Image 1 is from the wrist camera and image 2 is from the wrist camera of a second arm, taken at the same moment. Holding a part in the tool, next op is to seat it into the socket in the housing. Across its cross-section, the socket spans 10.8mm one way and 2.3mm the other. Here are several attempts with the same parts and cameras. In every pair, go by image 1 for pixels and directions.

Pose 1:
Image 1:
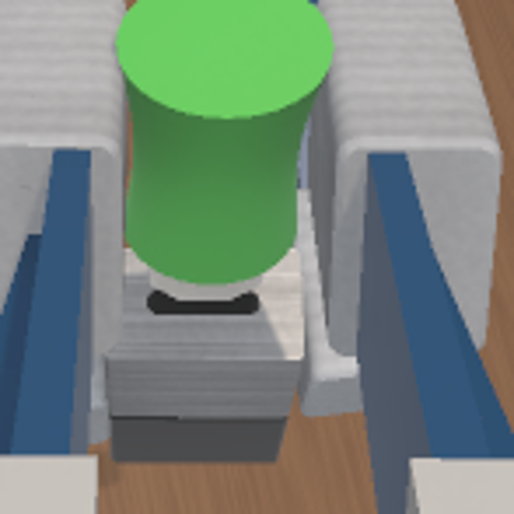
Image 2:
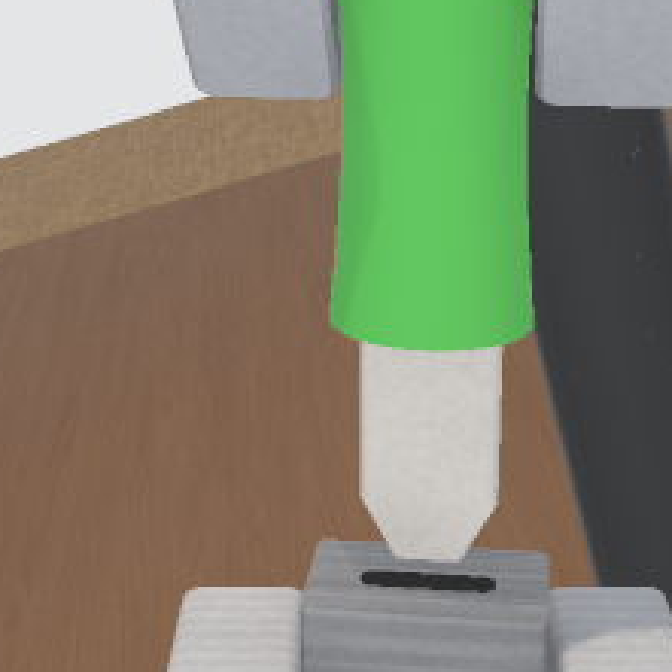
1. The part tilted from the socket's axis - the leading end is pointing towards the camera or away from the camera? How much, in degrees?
0°
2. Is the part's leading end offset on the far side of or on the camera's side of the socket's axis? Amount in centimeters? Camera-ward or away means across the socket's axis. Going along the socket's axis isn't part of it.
0.0 cm

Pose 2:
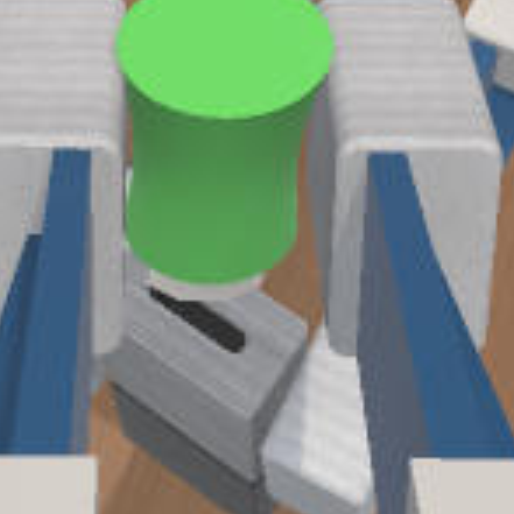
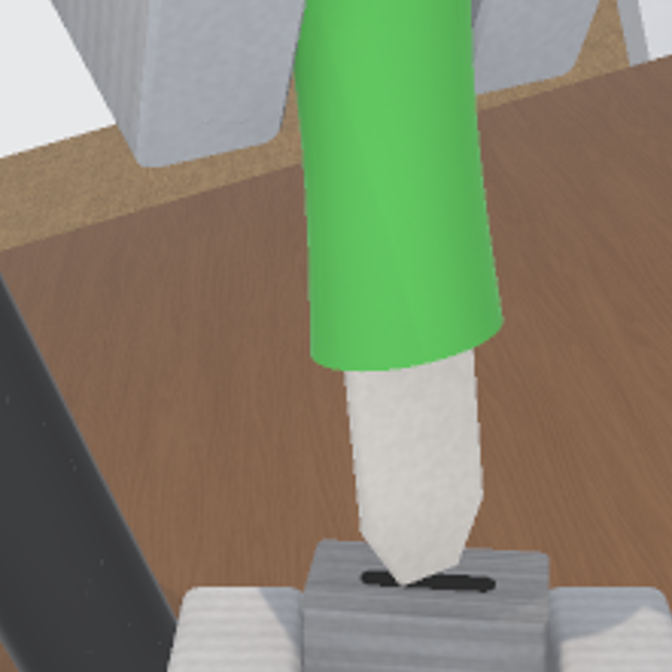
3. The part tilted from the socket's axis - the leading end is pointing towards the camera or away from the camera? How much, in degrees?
3° away
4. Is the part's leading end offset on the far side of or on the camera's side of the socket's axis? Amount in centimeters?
0.1 cm to the far side

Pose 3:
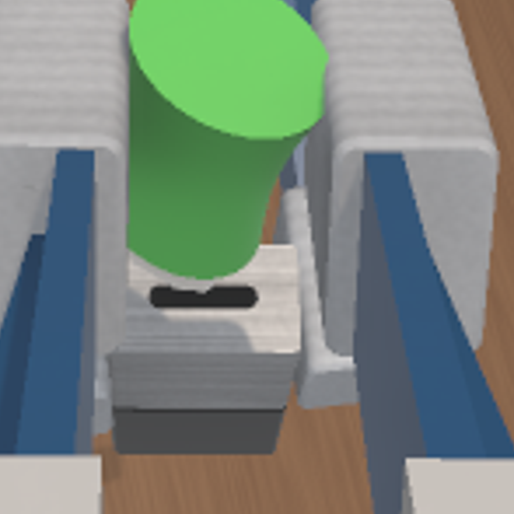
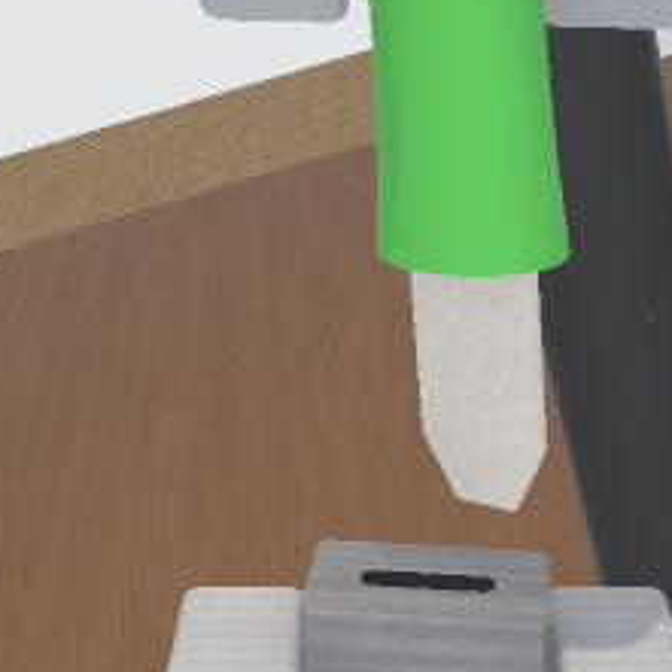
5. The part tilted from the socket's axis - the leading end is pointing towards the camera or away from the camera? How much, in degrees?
3° away

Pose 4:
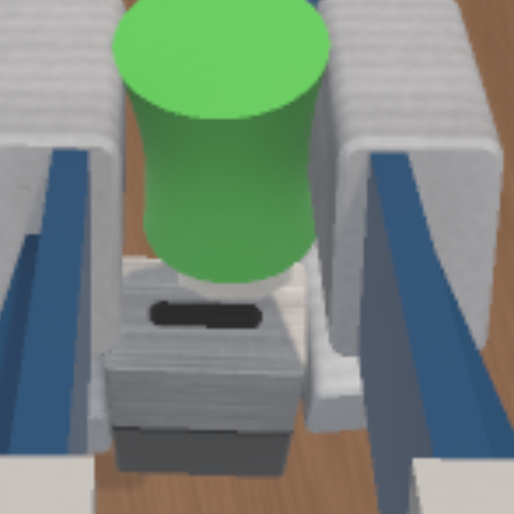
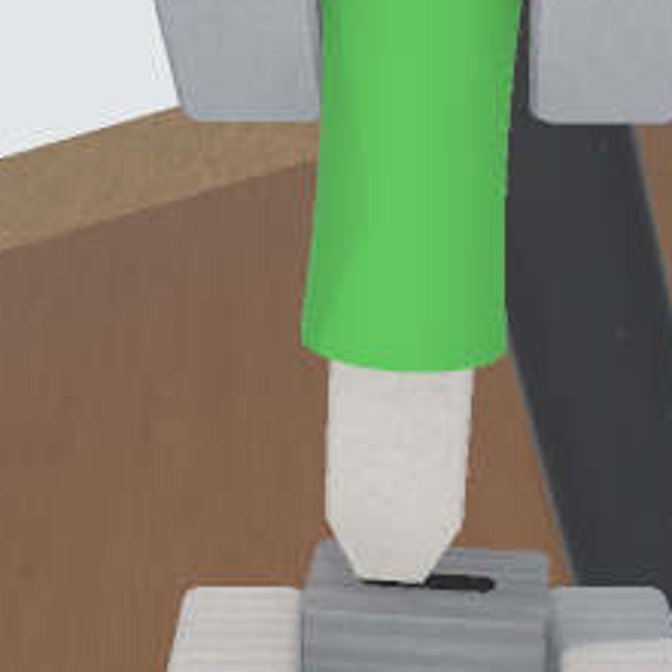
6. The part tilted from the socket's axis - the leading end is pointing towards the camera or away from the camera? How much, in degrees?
0°
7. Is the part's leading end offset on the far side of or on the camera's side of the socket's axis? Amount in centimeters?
0.2 cm to the far side

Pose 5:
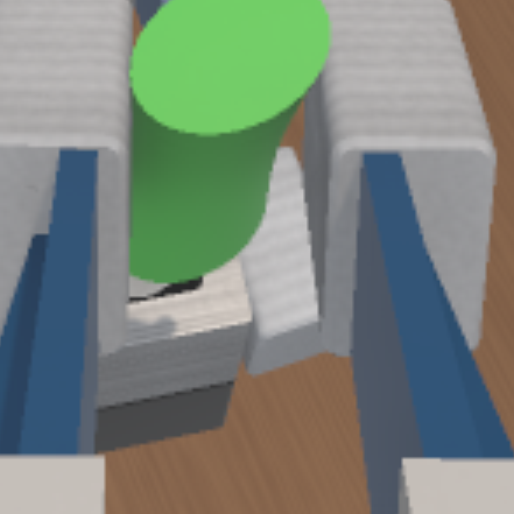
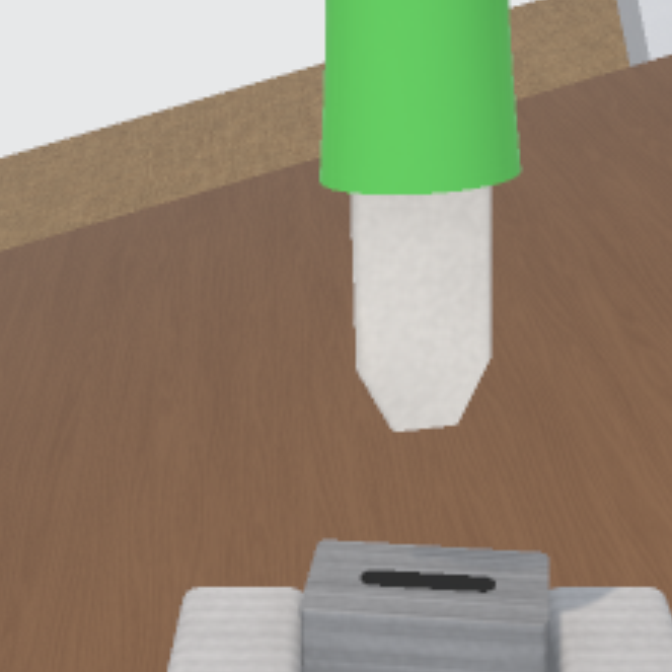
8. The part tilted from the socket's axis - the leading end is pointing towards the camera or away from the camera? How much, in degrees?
2° away
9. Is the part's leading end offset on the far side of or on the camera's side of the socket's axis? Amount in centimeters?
0.3 cm to the camera's side

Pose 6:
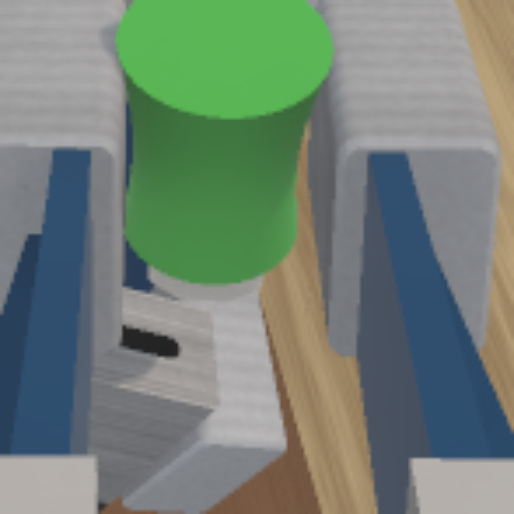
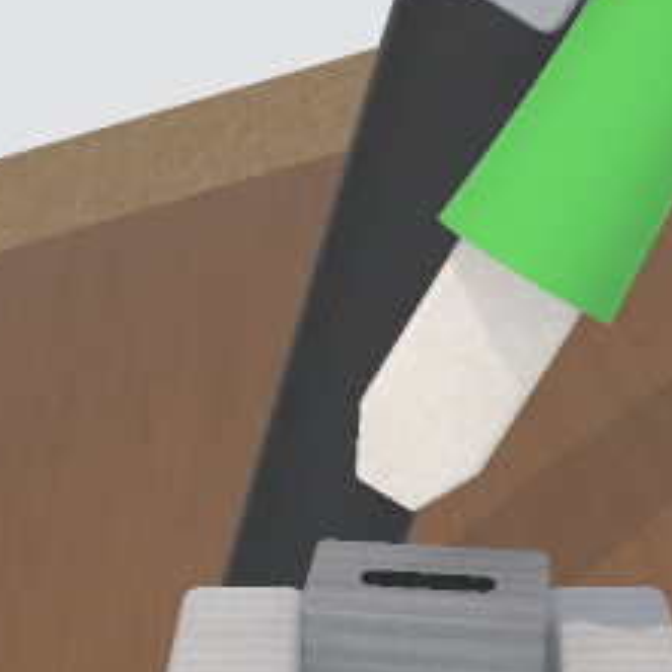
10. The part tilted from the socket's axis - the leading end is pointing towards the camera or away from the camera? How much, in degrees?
31° away
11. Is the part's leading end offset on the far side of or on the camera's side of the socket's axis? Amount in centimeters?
0.3 cm to the far side
